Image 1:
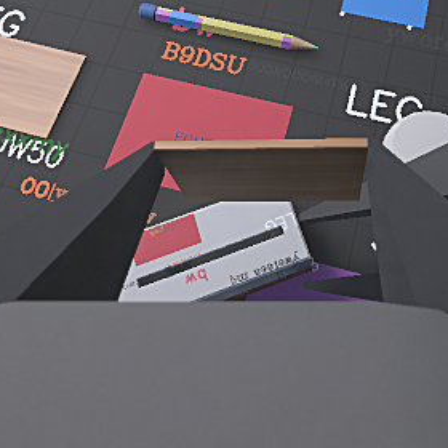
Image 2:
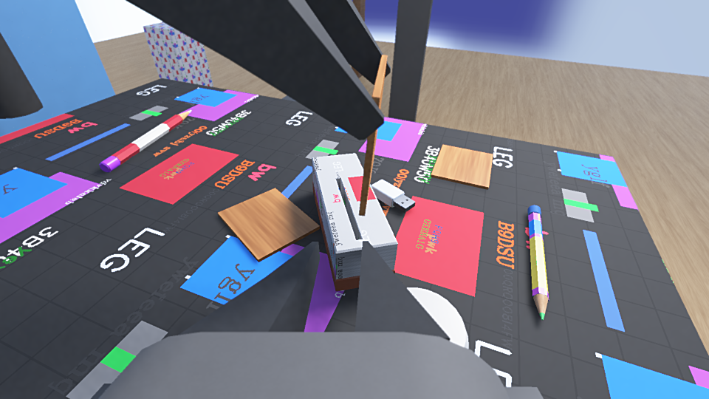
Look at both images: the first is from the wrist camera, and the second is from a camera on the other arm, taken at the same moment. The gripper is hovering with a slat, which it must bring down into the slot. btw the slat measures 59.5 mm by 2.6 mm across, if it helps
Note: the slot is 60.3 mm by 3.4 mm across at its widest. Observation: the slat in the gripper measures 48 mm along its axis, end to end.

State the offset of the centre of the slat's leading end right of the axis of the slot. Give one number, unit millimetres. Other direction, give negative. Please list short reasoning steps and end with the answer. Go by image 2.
Lower end at (368, 177), slot at (347, 205)
Gap along the axis ≈ 38.9 mm
Pushed straight in, it lands at (364, 236)
Its miss has a component of 18.4 px right
Scale that way ≈ 1.73 px/mm
Offset = 18.4 / 1.73 = 10.6 mm
=> +10.6
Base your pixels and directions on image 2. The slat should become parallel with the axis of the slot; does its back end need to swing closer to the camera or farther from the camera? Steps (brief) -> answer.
Lower end at (368, 177)
30 mm back along its center line: (375, 116)
If it were straight, that would be at (371, 117)
The difference has a component of 0.9 px farther from the camera
At about 0.99 px/mm, that's 0.9 / 0.99 = 0.9 mm
Its back end leans asin(0.9 / 30) = 2° that way, so its lower end points closer to the camera
=> Closer
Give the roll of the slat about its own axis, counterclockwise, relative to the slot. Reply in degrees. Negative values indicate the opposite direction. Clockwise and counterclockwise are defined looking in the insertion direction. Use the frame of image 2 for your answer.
-20
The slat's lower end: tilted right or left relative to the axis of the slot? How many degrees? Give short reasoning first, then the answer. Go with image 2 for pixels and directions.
Lower end at (368, 177)
30 mm back along its center line: (375, 116)
If it were straight, that would be at (371, 117)
The difference has a component of 4.1 px right
At about 2.39 px/mm, that's 4.1 / 2.39 = 1.7 mm
Its back end leans asin(1.7 / 30) = 3° that way, so its lower end points left
=> Left, 3°
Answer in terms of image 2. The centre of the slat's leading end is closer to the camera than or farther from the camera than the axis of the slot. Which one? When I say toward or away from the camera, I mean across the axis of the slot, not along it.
Closer
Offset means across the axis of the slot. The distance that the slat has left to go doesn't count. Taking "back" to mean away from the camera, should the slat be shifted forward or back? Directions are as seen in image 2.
back
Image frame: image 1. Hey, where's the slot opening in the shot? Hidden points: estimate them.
(211, 256)
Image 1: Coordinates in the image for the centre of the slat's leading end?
(273, 197)
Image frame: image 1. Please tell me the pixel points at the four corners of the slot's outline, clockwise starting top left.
(137, 279), (281, 225), (284, 233), (139, 287)
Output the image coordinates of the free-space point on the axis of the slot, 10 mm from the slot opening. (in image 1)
(208, 251)
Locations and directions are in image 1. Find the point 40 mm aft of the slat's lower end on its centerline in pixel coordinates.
(262, 154)
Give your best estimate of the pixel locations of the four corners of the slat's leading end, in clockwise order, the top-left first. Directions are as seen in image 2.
(370, 148), (375, 149), (364, 216), (358, 215)
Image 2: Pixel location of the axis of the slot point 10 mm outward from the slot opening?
(347, 191)
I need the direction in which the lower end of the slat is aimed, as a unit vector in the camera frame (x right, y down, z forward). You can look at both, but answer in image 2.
[-0.08, 0.81, 0.59]
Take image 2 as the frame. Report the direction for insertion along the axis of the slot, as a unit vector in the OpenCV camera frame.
[-0.02, 0.79, 0.61]
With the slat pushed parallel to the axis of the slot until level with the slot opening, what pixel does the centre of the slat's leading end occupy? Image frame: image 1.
(277, 222)
